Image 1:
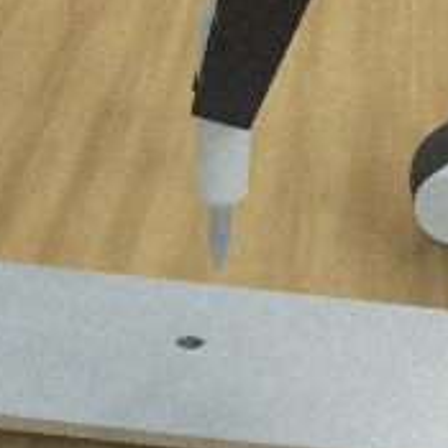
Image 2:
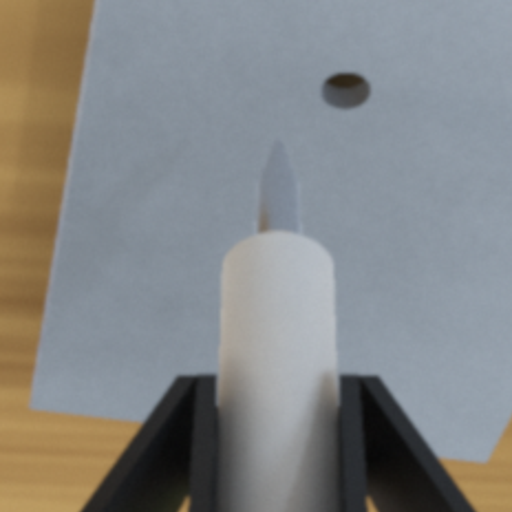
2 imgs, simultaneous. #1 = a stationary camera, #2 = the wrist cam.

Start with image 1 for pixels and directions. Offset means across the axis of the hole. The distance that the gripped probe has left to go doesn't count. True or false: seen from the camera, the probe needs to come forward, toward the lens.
True
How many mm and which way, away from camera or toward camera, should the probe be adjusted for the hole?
7.0 mm toward the camera.
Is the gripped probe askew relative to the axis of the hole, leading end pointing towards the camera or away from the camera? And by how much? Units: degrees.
0°
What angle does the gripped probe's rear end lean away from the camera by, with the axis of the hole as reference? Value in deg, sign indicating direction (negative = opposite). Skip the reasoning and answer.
0
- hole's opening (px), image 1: (190, 342)
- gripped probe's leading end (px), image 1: (218, 270)
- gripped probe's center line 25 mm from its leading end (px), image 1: (222, 147)
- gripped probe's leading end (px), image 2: (278, 139)
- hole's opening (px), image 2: (345, 90)
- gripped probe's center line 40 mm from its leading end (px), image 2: (278, 495)
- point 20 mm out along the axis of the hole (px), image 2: (351, 235)
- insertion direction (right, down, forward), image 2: [0.00, -0.73, 0.68]
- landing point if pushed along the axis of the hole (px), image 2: (278, 57)
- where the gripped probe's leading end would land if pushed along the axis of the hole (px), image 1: (216, 326)
